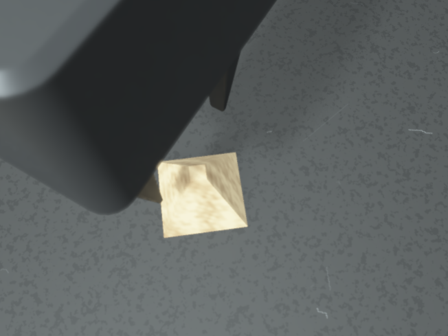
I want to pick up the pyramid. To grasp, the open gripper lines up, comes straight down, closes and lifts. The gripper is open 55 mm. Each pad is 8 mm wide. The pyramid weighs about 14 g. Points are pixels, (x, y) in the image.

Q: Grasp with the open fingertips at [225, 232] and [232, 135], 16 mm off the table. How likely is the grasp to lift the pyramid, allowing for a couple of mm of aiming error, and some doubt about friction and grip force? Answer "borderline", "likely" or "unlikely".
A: unlikely
